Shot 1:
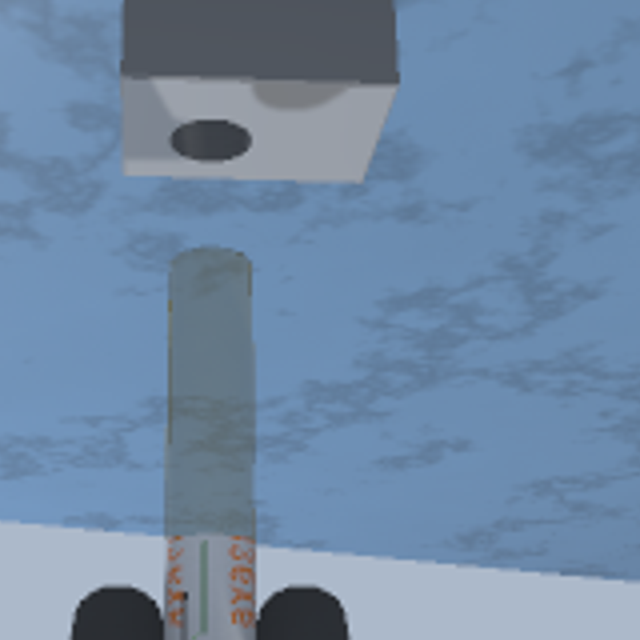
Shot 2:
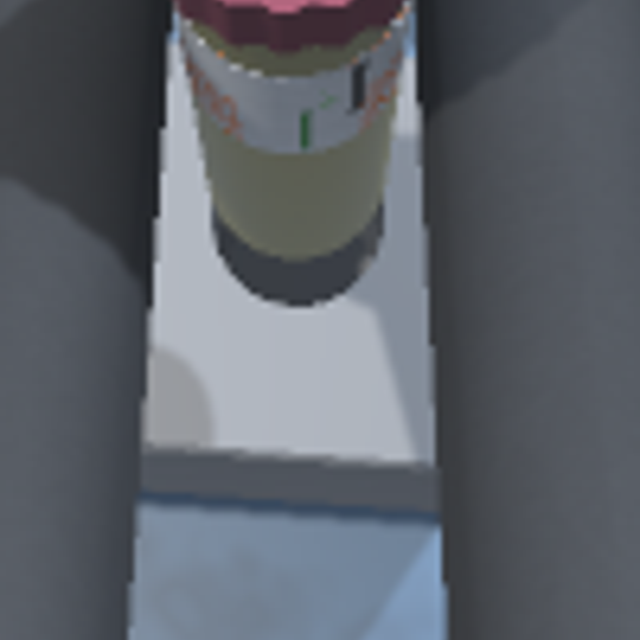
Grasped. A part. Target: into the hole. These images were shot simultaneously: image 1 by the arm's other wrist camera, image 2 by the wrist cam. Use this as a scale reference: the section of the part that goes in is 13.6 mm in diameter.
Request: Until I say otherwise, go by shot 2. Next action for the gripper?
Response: It's lined up and straight, so slide it straight in.
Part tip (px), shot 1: (210, 262)
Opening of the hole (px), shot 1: (210, 141)
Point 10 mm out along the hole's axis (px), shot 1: (210, 193)
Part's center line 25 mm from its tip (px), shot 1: (210, 407)
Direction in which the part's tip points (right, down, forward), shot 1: [0.00, -0.93, 0.36]
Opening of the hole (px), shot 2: (297, 215)
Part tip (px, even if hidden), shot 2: (296, 165)
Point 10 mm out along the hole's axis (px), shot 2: (297, 196)
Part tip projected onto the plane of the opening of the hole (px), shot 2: (297, 212)
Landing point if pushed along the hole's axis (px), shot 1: (211, 142)
